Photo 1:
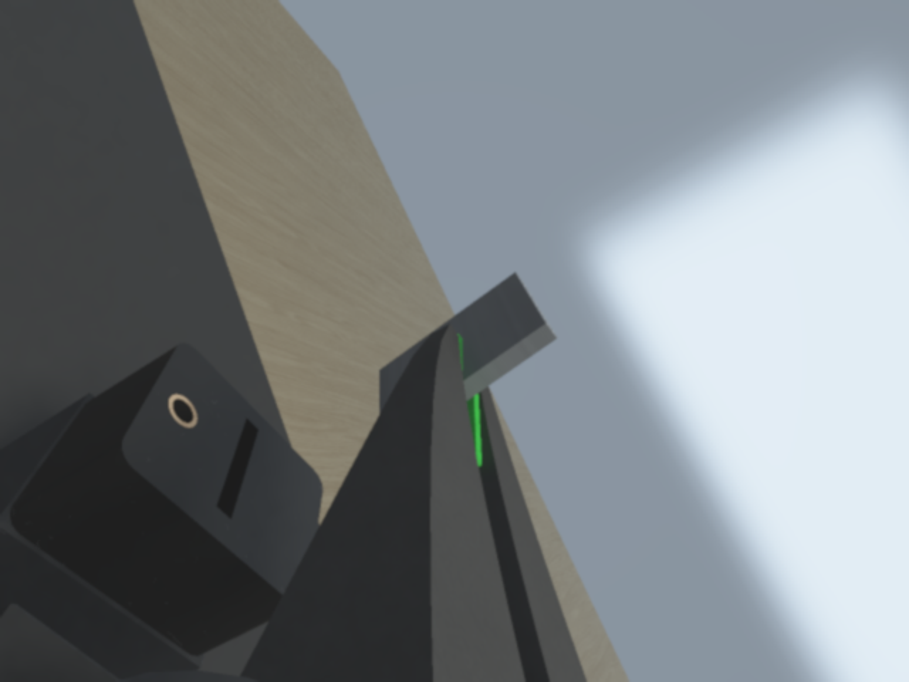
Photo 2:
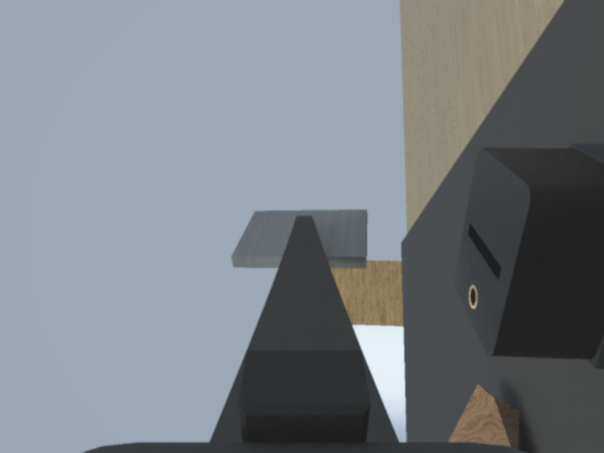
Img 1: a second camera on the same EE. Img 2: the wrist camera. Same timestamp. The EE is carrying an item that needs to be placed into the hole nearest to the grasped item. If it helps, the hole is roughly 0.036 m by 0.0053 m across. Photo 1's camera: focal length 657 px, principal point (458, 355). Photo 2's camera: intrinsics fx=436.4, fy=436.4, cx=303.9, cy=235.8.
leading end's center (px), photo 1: (384, 407)
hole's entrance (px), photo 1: (239, 464)
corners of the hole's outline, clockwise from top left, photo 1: (246, 417), (258, 429), (231, 519), (216, 506)
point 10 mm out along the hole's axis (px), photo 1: (269, 447)
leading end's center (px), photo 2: (367, 236)
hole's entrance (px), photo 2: (482, 249)
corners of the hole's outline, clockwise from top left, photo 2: (469, 222), (501, 267), (498, 281), (467, 234)
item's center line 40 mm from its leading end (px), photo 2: (259, 236)
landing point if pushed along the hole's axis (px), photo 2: (487, 239)
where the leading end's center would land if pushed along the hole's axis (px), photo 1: (251, 482)
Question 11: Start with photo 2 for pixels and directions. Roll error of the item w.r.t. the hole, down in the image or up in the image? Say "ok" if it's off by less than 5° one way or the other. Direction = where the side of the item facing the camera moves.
ok
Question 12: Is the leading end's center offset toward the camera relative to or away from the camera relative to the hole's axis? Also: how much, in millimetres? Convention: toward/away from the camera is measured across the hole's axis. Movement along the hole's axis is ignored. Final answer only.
toward, 4.2 mm
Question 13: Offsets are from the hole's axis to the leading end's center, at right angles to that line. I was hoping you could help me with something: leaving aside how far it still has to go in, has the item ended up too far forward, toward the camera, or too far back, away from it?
forward
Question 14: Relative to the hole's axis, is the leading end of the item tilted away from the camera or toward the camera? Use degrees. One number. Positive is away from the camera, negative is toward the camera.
-6
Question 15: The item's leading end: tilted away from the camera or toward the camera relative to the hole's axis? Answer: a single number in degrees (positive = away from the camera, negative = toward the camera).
-6
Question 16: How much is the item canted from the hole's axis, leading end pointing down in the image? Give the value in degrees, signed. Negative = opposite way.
-1
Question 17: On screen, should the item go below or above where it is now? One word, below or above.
below
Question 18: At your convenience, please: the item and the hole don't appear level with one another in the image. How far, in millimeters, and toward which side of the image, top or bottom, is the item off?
Toward the top, 3.7 mm
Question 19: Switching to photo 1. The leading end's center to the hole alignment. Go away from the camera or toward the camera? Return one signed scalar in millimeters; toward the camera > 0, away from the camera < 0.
+0.6
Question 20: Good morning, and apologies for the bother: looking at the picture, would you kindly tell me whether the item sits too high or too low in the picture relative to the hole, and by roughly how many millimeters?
Too low, by 5.6 mm
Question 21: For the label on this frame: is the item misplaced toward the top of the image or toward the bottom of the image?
Bottom
